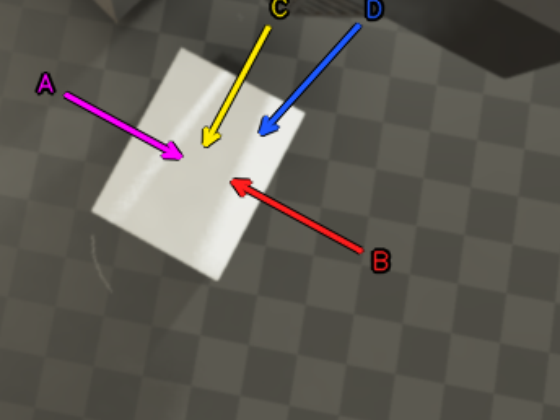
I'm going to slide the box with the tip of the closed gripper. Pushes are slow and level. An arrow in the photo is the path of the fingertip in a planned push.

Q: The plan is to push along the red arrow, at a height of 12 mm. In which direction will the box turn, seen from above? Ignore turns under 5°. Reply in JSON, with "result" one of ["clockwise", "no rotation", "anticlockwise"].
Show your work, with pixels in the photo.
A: The push goes from (360, 250) to (234, 182).
In the photo, it goes mostly left.
The center of mass is at (196, 162).
The push's line passes through the center of mass.
Pushing left, through the center of mass, slides it with almost no turn.
Answer: {"result": "no rotation"}
